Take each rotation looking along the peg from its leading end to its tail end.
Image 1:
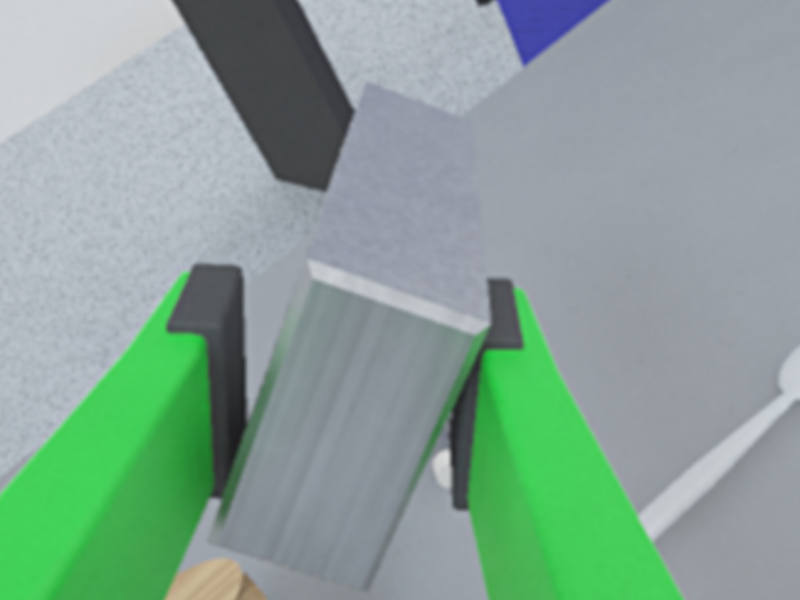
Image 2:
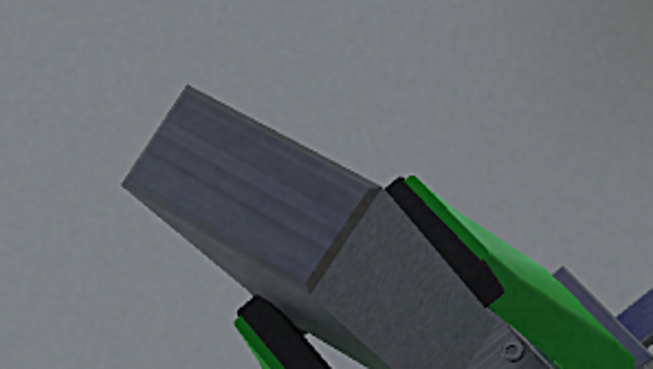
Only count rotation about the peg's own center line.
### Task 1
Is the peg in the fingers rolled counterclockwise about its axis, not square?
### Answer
yes
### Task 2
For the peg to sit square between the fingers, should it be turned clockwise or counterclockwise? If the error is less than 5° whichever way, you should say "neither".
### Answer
clockwise
